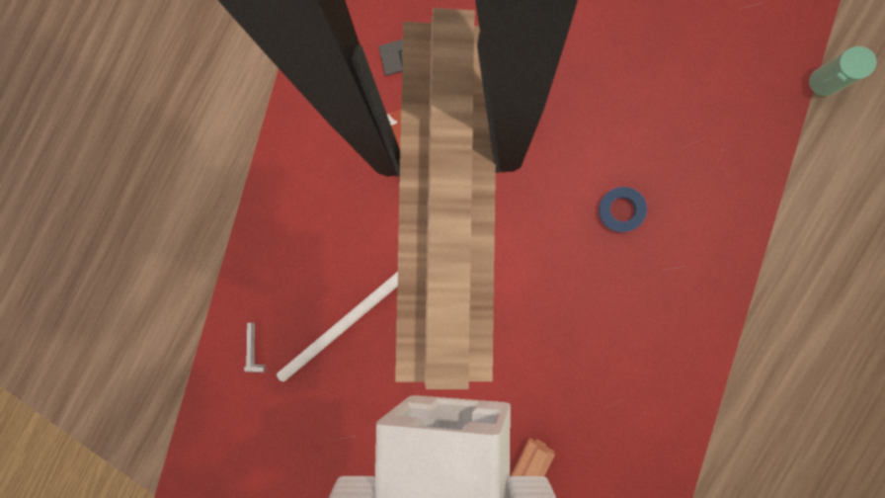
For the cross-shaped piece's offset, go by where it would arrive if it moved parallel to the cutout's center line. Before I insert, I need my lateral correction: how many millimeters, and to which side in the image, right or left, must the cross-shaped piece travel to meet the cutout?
2 mm, right
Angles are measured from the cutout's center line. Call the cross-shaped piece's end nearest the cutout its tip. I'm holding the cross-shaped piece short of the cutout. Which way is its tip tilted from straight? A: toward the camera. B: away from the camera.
B
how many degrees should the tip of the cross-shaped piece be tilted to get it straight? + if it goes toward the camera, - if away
+2.1°
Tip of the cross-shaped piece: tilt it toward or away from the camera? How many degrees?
Toward, 2.1°
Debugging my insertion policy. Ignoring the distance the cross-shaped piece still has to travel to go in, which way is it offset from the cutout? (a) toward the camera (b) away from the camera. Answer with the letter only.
a
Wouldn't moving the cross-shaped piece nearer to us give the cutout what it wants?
No
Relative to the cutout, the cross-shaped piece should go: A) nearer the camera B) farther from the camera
B
